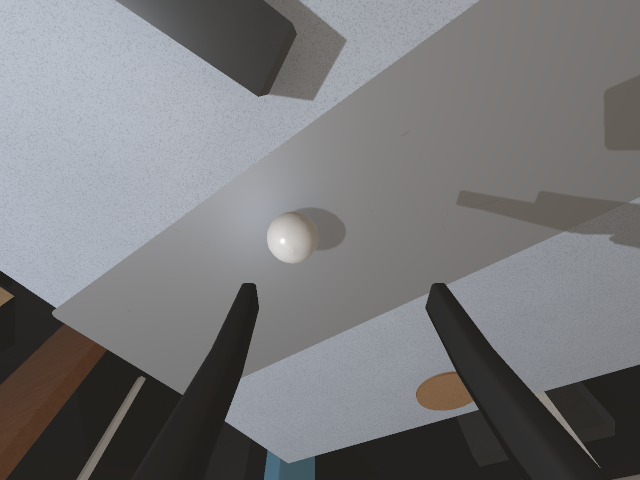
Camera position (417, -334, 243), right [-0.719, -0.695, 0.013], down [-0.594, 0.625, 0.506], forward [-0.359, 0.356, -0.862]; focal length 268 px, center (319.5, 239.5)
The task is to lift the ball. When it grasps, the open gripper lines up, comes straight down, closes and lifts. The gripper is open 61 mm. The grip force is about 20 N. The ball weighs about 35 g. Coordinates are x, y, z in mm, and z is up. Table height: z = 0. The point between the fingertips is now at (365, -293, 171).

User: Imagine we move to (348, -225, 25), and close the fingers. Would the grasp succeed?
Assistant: Yes

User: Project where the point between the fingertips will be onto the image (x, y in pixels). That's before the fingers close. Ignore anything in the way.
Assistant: (290, 238)
